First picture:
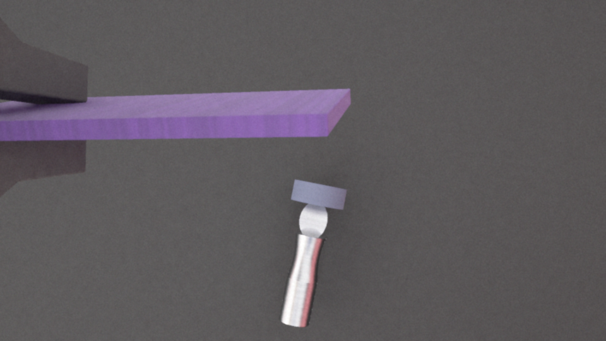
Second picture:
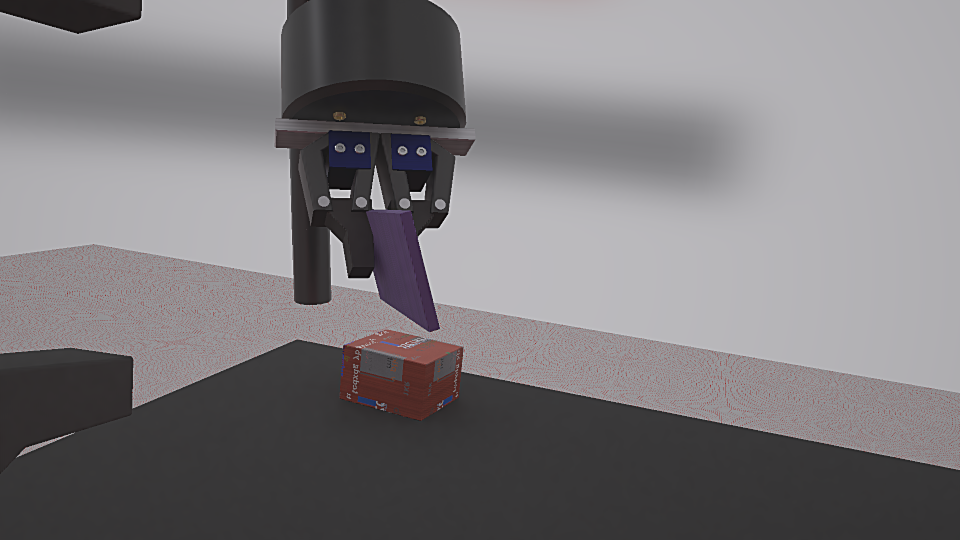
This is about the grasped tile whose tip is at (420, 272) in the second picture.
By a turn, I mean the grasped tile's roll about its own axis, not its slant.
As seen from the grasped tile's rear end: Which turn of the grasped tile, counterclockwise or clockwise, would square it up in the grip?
Counterclockwise
